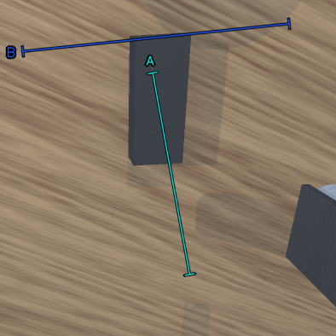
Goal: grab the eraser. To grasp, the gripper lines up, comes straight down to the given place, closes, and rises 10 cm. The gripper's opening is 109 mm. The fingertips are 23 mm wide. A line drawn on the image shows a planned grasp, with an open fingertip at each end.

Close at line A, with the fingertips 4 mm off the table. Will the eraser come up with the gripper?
No.
